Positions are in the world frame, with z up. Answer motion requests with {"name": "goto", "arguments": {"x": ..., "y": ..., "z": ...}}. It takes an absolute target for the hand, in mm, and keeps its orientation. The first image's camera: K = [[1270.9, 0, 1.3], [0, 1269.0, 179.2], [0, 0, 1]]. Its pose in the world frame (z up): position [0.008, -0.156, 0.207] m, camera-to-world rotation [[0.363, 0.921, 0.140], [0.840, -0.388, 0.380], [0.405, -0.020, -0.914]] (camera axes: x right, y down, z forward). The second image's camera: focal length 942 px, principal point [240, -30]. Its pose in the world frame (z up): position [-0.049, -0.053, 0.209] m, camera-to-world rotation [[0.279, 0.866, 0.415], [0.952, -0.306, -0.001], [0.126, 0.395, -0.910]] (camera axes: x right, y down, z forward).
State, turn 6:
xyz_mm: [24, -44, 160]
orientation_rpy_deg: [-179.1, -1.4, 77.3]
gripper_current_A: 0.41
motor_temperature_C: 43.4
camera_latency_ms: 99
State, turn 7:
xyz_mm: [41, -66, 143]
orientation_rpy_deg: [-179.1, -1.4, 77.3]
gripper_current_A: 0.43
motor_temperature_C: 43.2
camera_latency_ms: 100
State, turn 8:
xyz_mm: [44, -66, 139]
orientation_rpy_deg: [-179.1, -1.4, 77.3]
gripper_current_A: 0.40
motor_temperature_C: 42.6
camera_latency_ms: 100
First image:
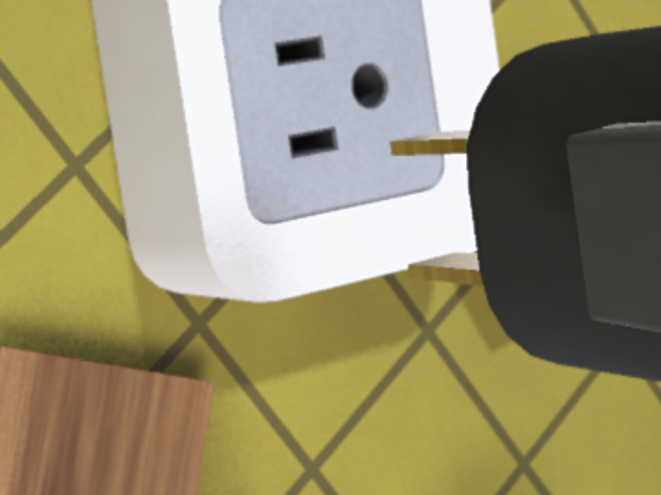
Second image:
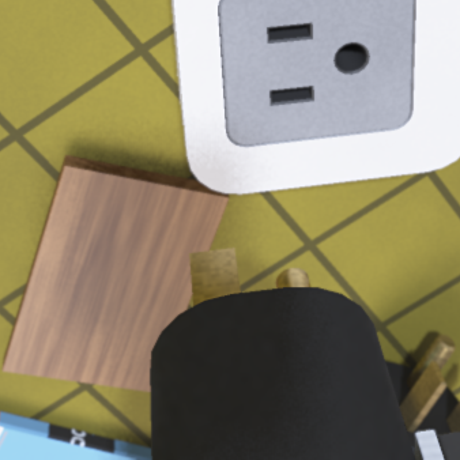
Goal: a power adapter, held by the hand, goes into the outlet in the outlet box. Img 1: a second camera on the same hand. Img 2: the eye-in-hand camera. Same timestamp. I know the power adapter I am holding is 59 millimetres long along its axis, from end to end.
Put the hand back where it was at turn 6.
{"name": "goto", "arguments": {"x": 24, "y": -44, "z": 160}}
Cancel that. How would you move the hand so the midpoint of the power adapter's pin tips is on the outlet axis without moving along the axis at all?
{"name": "goto", "arguments": {"x": 37, "y": -45, "z": 139}}
